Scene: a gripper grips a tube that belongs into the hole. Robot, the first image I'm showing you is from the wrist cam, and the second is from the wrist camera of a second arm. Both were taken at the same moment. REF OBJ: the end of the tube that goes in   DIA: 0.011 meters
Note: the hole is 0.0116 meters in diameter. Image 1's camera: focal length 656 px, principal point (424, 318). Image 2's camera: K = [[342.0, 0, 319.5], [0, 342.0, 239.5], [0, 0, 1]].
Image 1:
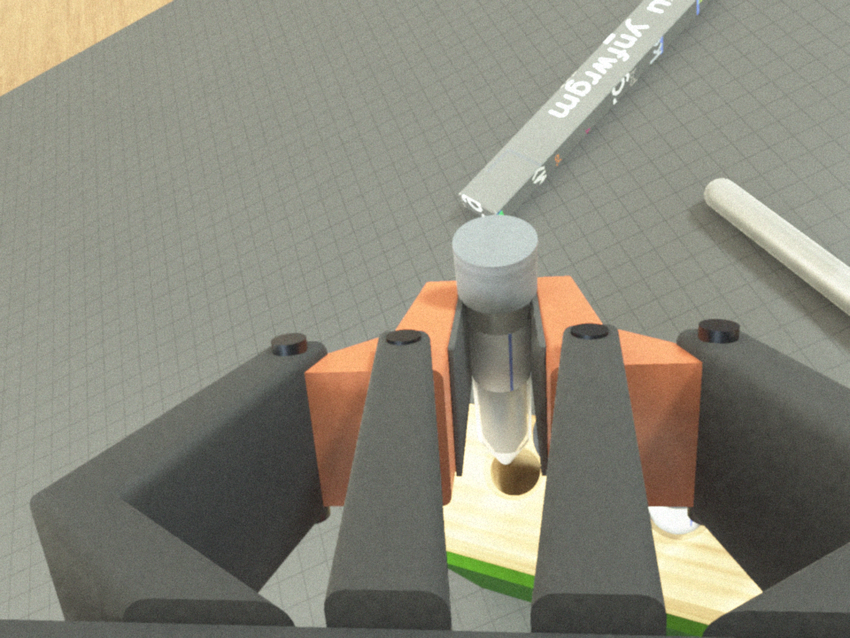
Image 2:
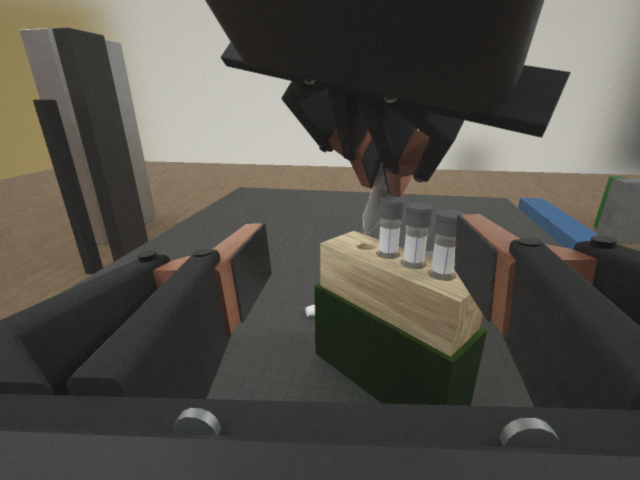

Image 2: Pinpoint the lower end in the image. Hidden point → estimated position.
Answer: (365, 234)
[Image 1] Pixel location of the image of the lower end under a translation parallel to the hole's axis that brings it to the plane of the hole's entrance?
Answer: (512, 468)
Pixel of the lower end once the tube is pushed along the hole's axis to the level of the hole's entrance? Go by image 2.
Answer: (365, 245)
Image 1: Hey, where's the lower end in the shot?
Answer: (505, 458)
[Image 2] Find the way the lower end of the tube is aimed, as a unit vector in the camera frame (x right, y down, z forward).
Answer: [-0.30, 0.93, 0.23]
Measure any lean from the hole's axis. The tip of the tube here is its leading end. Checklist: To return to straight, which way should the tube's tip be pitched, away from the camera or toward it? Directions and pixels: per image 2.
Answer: The tip should be pitched 11° away from the camera.
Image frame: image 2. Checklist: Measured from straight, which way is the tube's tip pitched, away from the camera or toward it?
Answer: The tip is pitched 11° toward the camera.
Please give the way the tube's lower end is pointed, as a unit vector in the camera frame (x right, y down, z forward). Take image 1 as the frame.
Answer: [0.11, 0.72, 0.69]
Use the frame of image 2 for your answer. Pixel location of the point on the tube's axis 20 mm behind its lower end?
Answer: (376, 203)
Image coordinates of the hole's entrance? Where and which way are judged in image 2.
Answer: (365, 245)
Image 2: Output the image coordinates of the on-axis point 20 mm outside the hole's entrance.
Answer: (367, 214)
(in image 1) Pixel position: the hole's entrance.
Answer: (513, 468)
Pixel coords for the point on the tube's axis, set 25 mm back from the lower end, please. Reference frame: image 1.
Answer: (501, 383)
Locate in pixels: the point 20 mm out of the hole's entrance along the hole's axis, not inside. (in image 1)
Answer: (493, 440)
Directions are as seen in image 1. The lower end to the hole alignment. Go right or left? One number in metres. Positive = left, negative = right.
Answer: -0.0003
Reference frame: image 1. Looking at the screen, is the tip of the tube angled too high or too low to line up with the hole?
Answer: Too low
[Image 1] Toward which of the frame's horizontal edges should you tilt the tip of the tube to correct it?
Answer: Toward the top edge
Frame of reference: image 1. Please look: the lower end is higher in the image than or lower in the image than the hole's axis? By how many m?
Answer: 0.0000 m
